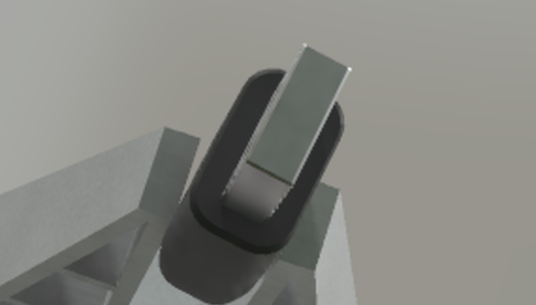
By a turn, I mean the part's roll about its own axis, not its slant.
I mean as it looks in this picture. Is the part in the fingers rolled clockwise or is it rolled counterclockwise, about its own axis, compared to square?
clockwise
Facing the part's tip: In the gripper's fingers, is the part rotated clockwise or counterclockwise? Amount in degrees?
clockwise, 8°
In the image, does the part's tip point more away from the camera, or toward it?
toward
